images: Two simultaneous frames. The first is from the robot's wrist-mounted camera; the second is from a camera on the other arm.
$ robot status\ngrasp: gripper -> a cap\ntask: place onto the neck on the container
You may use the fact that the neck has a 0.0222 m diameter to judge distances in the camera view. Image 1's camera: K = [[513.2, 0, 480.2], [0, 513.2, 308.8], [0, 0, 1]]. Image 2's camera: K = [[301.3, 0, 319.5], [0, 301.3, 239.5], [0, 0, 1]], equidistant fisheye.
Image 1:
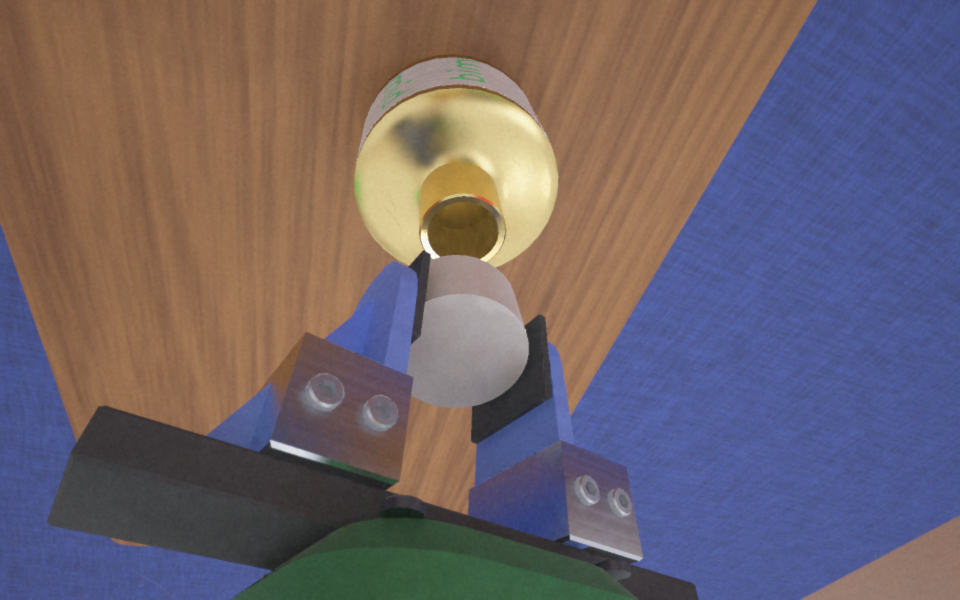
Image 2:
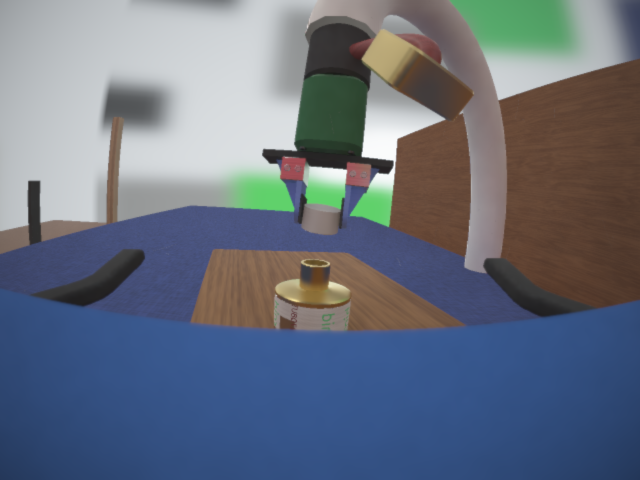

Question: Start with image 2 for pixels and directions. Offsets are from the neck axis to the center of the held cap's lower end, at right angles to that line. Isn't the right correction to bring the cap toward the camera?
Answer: Yes
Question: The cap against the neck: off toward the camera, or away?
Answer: away
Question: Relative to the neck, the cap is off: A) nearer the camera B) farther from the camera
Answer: B
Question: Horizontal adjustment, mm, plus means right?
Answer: -0.7 mm
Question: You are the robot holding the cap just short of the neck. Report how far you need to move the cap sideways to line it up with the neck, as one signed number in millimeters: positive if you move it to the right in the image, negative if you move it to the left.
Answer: -0.7 mm
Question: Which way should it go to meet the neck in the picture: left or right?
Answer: Left
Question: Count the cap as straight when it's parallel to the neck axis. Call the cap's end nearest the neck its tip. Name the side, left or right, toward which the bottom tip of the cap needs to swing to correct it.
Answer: right
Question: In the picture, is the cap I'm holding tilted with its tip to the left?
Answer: Yes
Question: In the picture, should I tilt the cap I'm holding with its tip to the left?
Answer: No
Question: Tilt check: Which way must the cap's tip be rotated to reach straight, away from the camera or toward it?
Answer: The tip must be rotated 7° toward the camera.
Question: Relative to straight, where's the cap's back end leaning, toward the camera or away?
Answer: It's leaning toward the camera.
